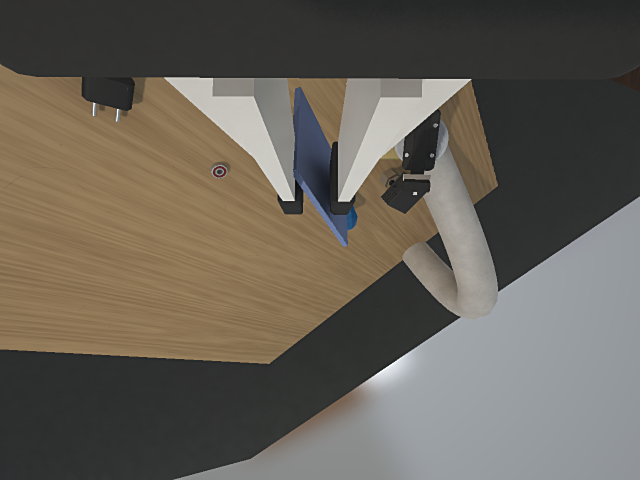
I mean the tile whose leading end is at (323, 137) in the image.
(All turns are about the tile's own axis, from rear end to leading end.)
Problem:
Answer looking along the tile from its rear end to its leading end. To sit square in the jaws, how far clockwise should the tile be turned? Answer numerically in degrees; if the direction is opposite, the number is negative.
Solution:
23.1
